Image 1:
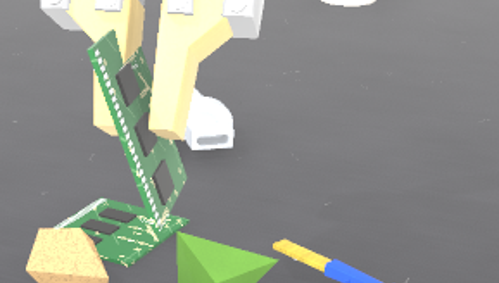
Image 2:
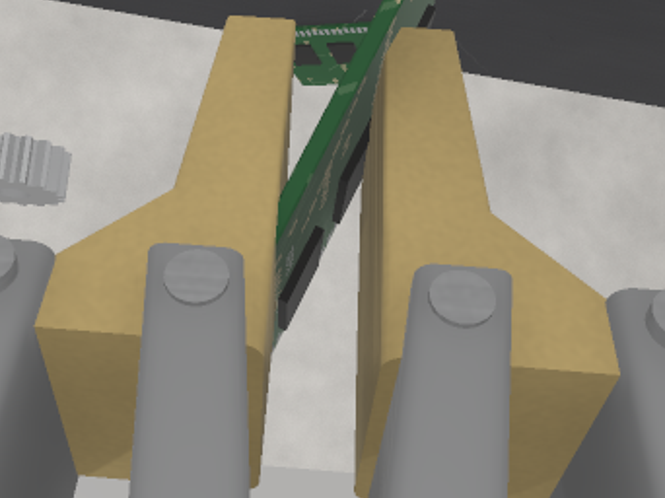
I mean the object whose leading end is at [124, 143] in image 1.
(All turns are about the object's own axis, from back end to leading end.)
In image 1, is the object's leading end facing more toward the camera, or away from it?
Toward
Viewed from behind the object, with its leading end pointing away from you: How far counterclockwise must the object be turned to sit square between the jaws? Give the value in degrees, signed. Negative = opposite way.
+22
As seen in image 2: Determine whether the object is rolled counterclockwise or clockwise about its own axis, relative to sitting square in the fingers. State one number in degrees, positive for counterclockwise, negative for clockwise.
-22
